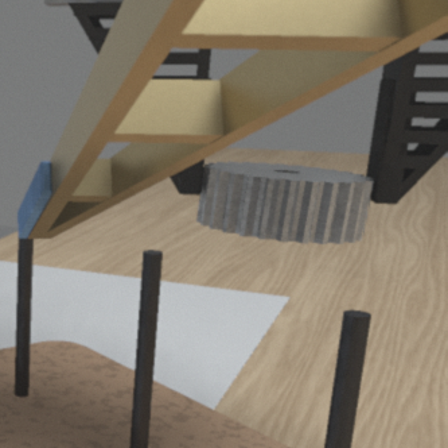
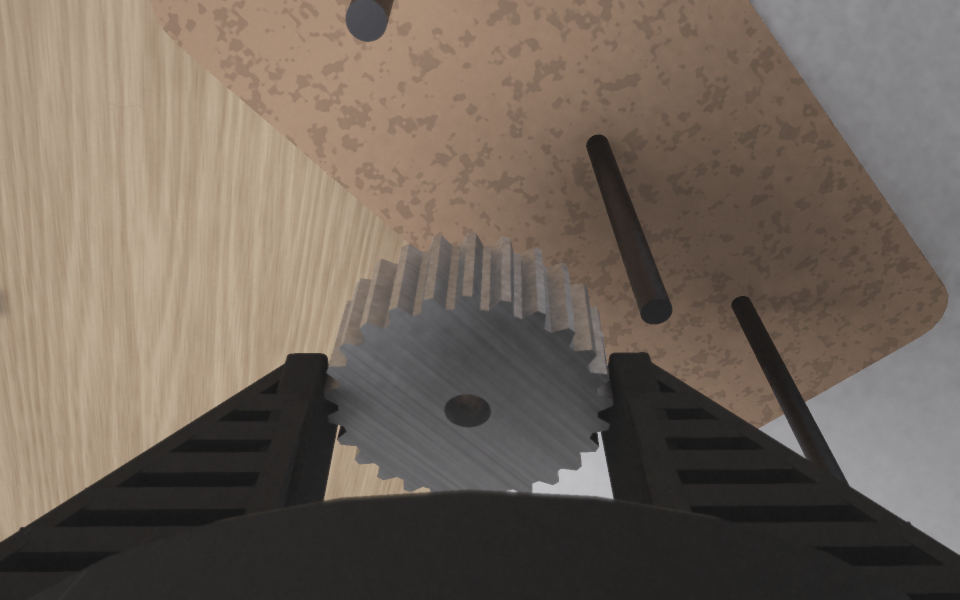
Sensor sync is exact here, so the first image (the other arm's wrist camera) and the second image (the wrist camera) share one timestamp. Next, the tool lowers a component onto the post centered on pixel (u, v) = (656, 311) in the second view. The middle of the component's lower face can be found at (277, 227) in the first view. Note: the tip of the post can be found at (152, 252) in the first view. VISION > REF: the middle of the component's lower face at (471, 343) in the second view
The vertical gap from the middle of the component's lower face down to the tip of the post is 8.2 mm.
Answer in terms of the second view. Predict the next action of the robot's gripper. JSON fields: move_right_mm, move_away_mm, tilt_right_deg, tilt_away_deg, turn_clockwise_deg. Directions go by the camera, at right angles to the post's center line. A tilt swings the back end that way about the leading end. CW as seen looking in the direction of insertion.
{"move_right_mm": 29.1, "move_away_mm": 7.0, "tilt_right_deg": 3, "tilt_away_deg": -1, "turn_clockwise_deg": 0}
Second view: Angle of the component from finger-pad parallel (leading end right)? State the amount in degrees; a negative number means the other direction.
2
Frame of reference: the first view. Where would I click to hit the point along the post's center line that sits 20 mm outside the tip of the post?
(158, 176)
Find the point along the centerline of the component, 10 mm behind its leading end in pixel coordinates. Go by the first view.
(283, 188)
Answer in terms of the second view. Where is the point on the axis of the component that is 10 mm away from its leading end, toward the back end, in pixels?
(468, 389)
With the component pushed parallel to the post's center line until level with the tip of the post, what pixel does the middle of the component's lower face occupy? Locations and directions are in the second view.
(470, 310)
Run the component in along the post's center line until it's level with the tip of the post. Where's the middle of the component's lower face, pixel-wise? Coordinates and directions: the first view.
(273, 259)
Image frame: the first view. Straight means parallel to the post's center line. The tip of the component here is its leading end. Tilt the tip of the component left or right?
Right
